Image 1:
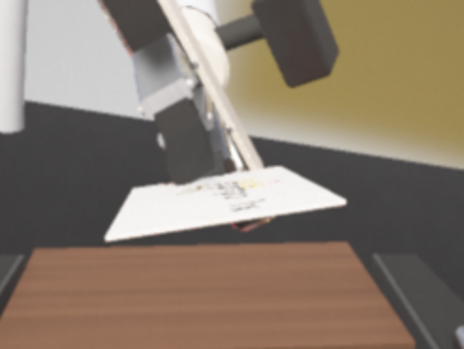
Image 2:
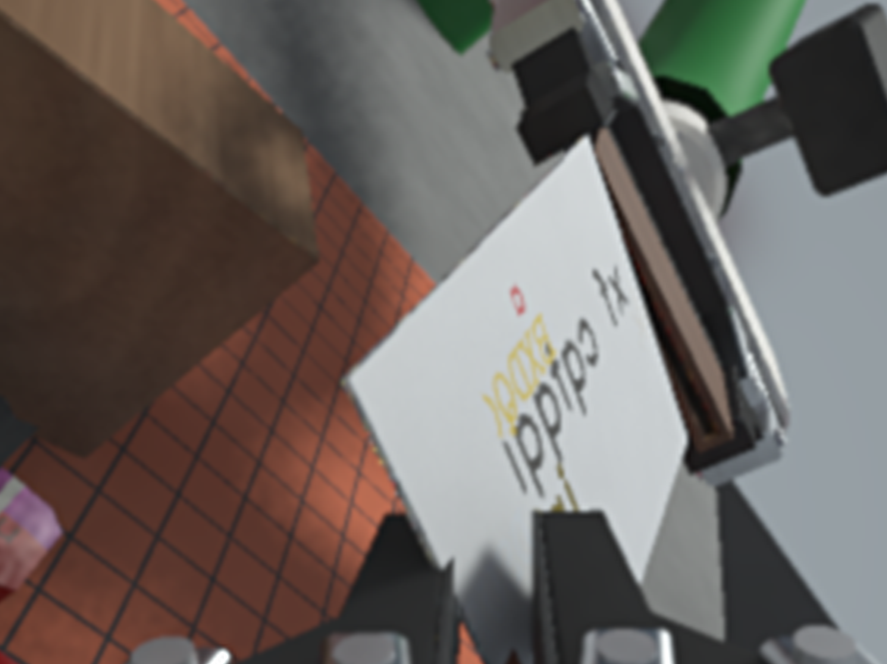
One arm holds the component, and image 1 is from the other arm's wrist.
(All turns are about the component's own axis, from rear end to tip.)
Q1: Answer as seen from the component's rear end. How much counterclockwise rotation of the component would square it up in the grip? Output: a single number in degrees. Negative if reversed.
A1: -22

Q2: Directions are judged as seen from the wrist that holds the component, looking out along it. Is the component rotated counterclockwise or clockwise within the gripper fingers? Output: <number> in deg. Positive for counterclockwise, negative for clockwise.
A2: 22

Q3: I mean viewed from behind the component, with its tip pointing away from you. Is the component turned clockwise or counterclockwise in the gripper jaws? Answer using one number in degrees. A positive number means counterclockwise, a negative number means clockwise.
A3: 22

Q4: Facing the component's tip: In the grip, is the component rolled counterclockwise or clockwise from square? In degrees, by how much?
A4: Clockwise, 22 deg
